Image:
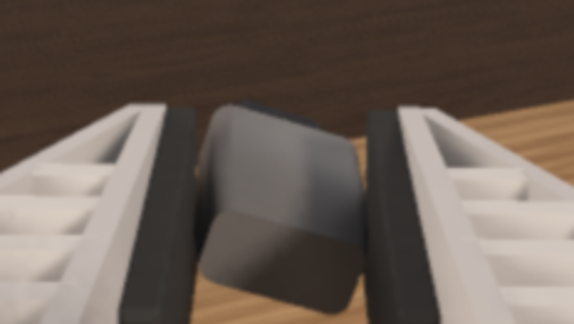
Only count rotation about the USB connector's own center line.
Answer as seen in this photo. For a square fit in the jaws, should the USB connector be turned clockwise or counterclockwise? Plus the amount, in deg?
counterclockwise, 17°

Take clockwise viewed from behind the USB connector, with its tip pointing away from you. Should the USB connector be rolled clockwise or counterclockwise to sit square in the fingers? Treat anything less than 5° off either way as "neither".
counterclockwise
